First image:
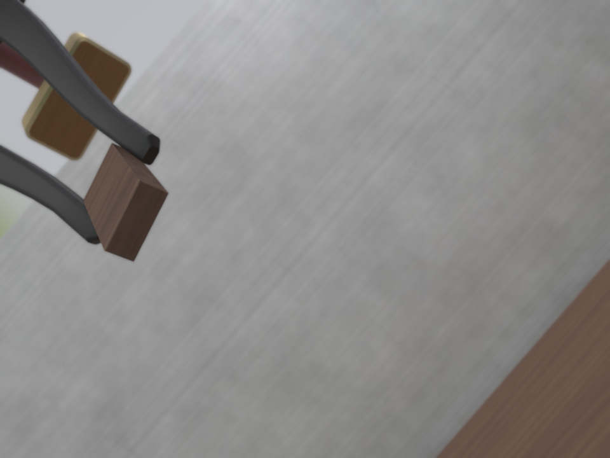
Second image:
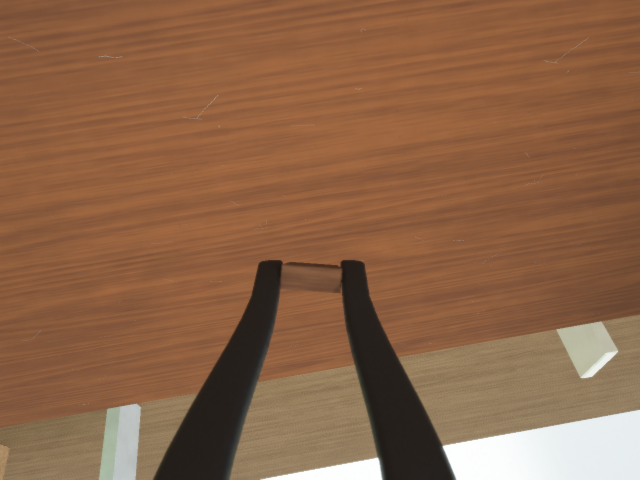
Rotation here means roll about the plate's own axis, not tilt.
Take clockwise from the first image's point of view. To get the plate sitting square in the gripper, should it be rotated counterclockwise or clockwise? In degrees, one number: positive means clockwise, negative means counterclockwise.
4
